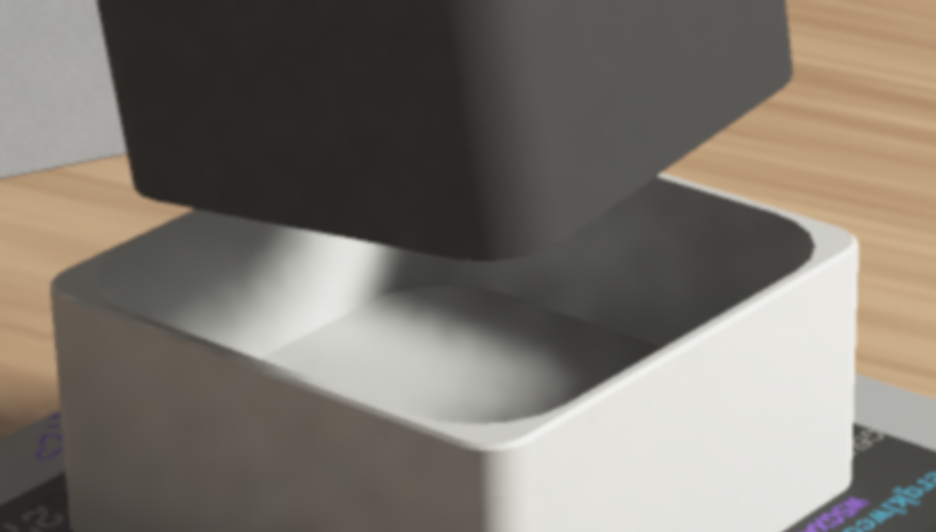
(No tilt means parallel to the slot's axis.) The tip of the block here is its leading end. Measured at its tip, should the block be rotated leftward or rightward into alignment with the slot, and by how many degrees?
Leftward, 7°
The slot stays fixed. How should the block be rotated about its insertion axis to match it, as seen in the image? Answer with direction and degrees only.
clockwise 3 degrees
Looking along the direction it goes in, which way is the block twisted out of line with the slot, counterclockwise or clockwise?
It's twisted 3° counterclockwise out of line.
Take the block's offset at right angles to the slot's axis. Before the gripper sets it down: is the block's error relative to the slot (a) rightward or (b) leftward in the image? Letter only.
a
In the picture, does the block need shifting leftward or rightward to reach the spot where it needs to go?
It needs shifting leftward.
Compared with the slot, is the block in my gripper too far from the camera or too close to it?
It's too close to the camera.
